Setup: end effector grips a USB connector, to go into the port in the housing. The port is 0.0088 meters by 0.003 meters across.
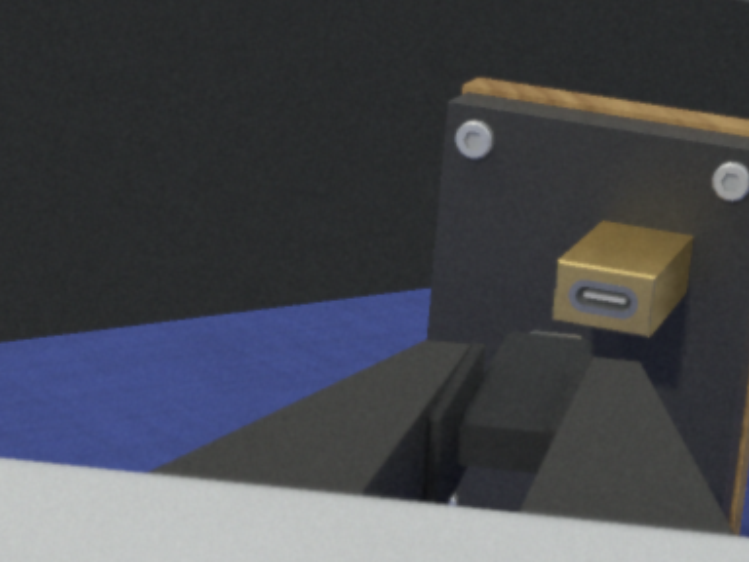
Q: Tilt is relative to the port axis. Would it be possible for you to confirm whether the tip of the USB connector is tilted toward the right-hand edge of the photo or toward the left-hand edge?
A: It is tilted toward the left-hand edge.

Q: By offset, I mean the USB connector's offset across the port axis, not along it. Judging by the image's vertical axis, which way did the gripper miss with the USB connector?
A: Down

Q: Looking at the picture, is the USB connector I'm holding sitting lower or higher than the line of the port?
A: lower

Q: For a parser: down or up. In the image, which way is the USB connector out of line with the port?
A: down

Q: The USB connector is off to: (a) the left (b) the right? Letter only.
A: a

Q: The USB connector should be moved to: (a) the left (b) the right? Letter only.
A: b
